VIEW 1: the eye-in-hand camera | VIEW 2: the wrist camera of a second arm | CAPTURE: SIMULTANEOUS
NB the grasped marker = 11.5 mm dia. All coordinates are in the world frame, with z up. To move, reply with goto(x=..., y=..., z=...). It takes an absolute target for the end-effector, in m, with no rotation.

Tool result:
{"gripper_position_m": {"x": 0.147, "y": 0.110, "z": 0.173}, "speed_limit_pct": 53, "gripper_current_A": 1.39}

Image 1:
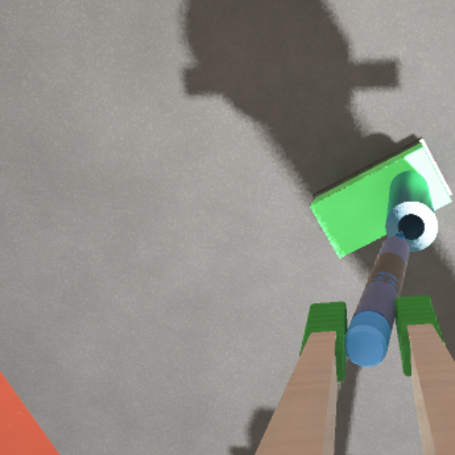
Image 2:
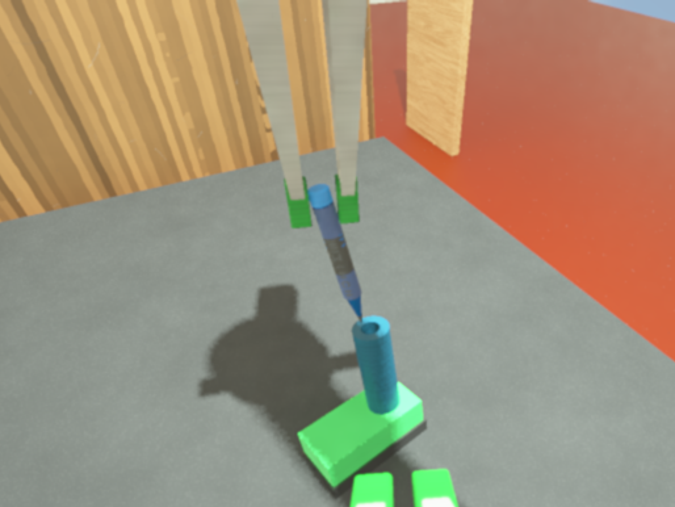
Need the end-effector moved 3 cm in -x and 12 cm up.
goto(x=0.117, y=0.110, z=0.293)
